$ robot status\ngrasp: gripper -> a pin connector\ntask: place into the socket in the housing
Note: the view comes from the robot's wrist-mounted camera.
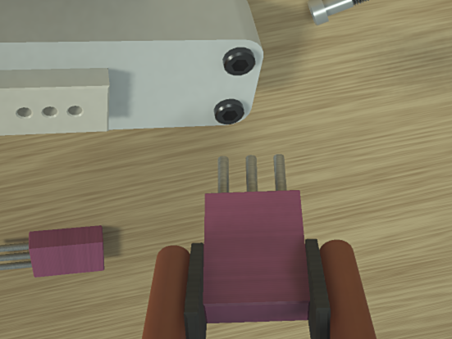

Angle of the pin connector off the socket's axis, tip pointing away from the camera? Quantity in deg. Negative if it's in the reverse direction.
1
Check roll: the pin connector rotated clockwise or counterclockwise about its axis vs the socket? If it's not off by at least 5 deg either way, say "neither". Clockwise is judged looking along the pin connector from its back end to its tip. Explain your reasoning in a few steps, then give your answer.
Across its tip, its midline runs from (218, 159) to (283, 157)
Matched to the socket, that would run from (218, 155) to (283, 160)
So it's rolled about 11° counterclockwise
Final answer: Counterclockwise
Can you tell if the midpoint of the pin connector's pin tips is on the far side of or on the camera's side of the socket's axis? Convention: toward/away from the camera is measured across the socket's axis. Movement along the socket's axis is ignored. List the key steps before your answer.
Tip at (251, 158), socket at (50, 112)
Gap along the axis ≈ 24.7 mm
Pushed straight in, it lands at (227, 65)
Its miss has a component of 24.6 px towards the camera
Scale that way ≈ 3.41 px/mm
Offset = 24.6 / 3.41 = 7.2 mm
Final answer: Camera's side
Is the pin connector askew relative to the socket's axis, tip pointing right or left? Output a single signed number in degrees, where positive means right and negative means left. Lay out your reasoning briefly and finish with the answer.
Tip at (251, 158)
30 mm back along its center line: (256, 307)
If it were straight, that would be at (288, 306)
The difference has a component of 31.6 px left
At about 6.36 px/mm, that's 31.6 / 6.36 = 5.0 mm
Its back end leans asin(5.0 / 30) = 10° that way, so its tip points right
Final answer: 10
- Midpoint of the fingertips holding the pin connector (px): (255, 272)
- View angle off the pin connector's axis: 50 deg
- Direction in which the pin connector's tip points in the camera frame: [-0.01, -0.74, 0.67]
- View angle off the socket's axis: 47 deg
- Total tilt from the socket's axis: 10 deg
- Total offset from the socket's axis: 37.9 mm
